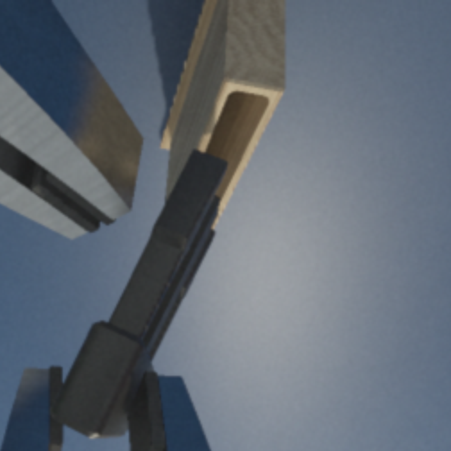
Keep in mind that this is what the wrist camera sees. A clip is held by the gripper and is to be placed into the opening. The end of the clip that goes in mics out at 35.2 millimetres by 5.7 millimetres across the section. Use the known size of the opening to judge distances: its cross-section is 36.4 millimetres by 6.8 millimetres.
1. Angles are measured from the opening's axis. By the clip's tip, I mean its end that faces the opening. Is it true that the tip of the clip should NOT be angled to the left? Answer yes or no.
no
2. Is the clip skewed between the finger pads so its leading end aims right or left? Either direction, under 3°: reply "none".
right
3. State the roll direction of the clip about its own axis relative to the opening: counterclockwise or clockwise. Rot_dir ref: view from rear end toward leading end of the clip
counterclockwise
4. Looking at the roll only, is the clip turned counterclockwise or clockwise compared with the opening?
counterclockwise
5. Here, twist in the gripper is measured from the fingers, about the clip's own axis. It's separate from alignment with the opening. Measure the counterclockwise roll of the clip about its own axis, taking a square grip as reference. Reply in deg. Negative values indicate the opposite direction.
+18
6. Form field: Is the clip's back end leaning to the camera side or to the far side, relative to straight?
The back end leans 20° to the far side.
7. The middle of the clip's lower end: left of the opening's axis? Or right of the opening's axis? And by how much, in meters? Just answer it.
left, 0.001 m
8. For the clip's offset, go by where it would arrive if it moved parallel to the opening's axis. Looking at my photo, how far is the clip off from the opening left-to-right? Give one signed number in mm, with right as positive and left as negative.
-1 mm
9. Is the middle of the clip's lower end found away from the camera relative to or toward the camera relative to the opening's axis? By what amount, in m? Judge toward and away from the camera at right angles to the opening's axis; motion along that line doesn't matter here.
toward, 0.004 m
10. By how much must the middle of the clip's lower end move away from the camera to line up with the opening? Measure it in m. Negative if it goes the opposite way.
+0.004
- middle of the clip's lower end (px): (205, 199)
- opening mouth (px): (211, 180)
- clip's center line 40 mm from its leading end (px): (103, 403)
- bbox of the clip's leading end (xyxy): [189, 147, 228, 236]
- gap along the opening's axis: 0.008 m
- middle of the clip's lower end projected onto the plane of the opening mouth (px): (207, 164)
